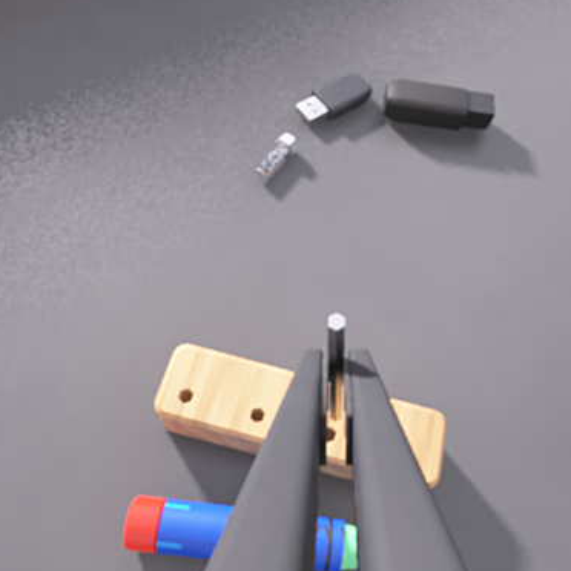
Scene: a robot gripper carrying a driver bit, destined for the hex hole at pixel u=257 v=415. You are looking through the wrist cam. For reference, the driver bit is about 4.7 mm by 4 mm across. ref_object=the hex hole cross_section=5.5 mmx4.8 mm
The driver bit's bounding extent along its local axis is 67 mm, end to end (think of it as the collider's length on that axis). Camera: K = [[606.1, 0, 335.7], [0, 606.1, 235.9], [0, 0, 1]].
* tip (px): (336, 415)
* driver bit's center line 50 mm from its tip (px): (336, 351)
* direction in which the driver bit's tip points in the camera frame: [0.00, 0.56, 0.83]
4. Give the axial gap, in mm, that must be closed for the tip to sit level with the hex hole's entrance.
Unclear from nearly end-on: roughly 4 to 28 mm. A look from the side would settle it.
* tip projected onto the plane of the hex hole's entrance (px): (328, 431)
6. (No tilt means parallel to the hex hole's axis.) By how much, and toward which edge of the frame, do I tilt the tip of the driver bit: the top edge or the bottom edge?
4° toward the top edge
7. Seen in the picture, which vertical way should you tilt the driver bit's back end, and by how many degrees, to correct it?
Down, 4°
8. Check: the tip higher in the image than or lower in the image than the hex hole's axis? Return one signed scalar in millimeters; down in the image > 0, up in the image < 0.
5
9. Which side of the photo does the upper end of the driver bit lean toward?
The left.
